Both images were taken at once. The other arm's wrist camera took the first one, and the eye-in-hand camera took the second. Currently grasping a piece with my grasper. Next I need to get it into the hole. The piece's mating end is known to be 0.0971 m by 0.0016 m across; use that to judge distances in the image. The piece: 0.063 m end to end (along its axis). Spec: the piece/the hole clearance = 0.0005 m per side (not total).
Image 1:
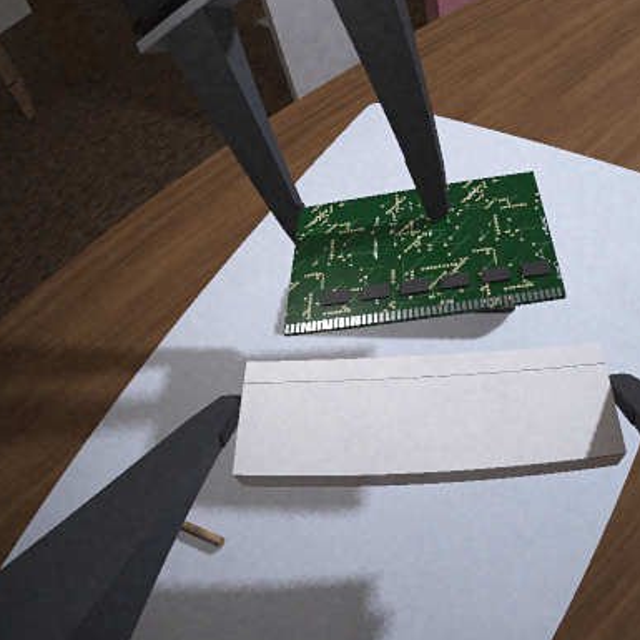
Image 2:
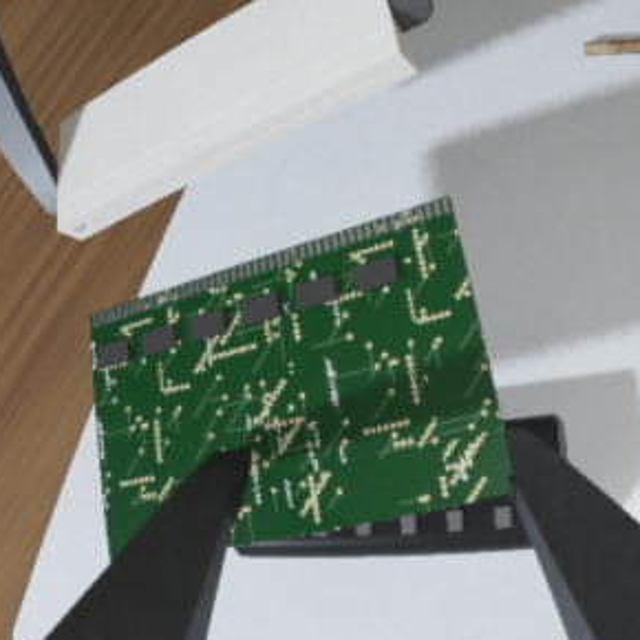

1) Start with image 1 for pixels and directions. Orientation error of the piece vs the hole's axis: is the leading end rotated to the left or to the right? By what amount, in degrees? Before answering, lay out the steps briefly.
Leading end at [421, 318]
50 mm back along its center line: [415, 213]
If it were straight, that would be at [415, 213]
The difference has a component of 0.0 px to the right
At about 2.57 px/mm, that's 0.0 / 2.57 = 0.0 mm
Its tail end leans asin(0.0 / 50) = 0° that way
Answer: 0°
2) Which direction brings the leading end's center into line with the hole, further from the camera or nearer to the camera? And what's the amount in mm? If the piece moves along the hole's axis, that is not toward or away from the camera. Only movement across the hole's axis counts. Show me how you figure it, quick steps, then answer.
Image 1: leading end at [421, 318], hole at [423, 363]
Image 2: leading end at [251, 261], hole at [213, 158]
Let g be the gap along the axis, d the offset away from image 1's camera, and s the offset to the right in image 1
s ≈ 0.0 mm
In image 1 it looks 14.9 mm out along the axis: 0.86 g - 0.51 d = 14.9
In image 2 it looks 24.5 mm out along the axis: 0.85 g + 0.42 d + 0.32 s = 24.5
Solving: g = 23.6 mm, d = 10.6 mm
Answer: 10.6 mm nearer
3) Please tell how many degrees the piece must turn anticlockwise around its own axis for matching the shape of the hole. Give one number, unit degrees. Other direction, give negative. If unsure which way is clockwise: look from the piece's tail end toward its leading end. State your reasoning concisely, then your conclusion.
Across its leading end, its midline runs from [290, 335] to [559, 298]
Matched to the hole, that would run from [285, 324] to [557, 310]
So it's rolled about 8° clockwise
Answer: 8
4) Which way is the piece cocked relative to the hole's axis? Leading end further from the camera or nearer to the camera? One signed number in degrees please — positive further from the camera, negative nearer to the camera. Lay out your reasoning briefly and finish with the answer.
Leading end at [421, 318]
50 mm back along its center line: [415, 213]
If it were straight, that would be at [415, 213]
The difference has a component of 0.0 px further from the camera
At about 1.84 px/mm, that's 0.0 / 1.84 = 0.0 mm
Its tail end leans asin(0.0 / 50) = 0° that way
Answer: 0
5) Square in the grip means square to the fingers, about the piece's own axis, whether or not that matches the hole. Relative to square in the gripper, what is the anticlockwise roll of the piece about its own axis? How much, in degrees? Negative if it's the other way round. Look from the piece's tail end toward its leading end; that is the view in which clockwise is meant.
20
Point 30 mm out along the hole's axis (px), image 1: [419, 283]
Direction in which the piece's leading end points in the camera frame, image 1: [0.06, 0.75, -0.66]
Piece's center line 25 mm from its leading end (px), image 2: [264, 364]
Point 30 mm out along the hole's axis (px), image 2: [224, 274]
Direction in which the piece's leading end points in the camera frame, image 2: [-0.17, -0.91, 0.38]
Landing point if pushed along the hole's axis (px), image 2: [241, 174]
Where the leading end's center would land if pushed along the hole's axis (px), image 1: [424, 380]
